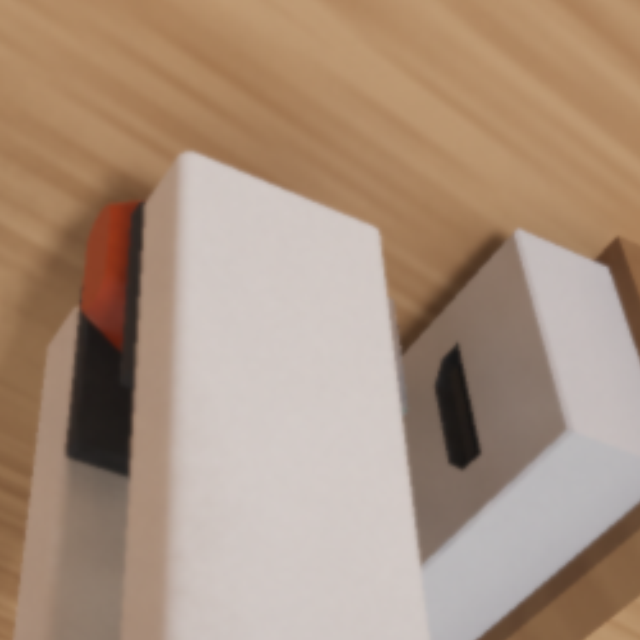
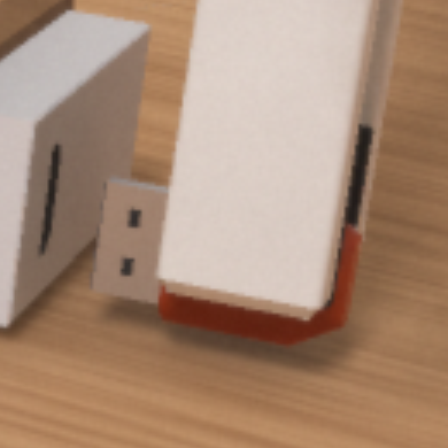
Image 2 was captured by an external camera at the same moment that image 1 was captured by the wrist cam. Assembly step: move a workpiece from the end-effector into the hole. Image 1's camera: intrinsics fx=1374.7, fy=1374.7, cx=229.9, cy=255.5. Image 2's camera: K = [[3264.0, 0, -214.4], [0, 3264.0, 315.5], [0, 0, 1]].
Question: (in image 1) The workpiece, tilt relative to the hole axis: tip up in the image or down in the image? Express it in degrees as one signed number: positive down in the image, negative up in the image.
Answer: 0

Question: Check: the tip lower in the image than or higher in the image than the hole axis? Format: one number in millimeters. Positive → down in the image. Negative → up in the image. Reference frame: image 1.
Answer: -1.7

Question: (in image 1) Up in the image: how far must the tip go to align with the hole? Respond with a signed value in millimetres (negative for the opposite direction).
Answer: -1.7

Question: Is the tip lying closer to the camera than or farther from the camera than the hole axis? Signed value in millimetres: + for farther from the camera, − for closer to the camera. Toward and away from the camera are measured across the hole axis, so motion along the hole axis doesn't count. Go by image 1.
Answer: 2.8

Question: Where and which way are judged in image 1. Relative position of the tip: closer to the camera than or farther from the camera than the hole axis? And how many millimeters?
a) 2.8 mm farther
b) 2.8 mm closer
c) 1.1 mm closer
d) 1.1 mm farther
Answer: a
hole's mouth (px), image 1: (455, 409)
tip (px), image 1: (389, 366)
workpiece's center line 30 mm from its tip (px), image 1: (108, 261)
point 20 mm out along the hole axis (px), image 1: (275, 343)
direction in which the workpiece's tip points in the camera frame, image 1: [0.88, 0.34, 0.34]
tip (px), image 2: (101, 232)
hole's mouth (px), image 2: (50, 198)
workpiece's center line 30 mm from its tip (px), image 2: (342, 278)
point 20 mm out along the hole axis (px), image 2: (209, 228)
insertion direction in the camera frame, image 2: [-0.94, -0.19, 0.28]
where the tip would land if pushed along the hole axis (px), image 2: (48, 222)
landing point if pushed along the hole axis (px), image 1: (446, 388)
